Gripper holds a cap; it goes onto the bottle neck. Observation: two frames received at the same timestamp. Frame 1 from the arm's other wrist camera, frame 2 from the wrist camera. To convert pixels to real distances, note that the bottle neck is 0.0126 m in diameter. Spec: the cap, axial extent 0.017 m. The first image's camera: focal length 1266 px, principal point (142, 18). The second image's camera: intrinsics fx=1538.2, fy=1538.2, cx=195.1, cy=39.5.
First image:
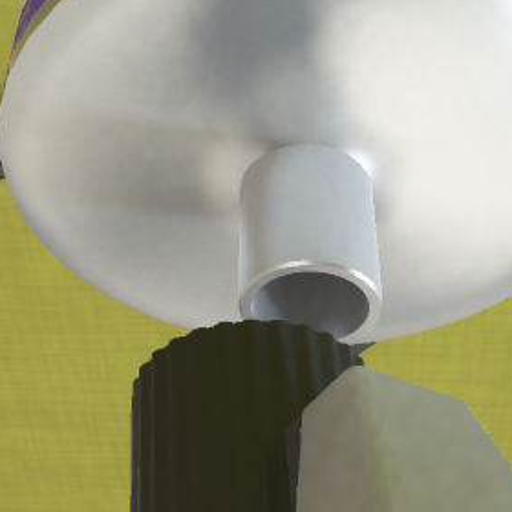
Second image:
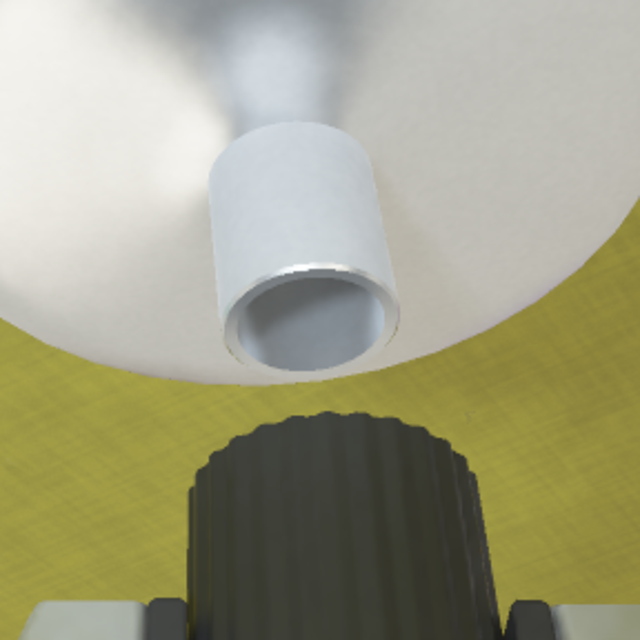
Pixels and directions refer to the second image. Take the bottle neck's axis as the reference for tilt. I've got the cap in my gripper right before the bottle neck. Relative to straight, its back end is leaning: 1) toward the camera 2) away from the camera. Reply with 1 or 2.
1
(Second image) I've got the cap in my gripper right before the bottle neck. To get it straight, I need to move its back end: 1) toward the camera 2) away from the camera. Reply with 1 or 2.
2
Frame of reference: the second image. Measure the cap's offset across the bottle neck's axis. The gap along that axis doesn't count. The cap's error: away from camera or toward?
Away from the camera.
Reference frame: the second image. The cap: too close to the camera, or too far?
Too far
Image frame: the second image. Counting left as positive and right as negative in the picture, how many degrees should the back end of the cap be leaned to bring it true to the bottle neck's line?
-3°
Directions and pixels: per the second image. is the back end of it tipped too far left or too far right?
left
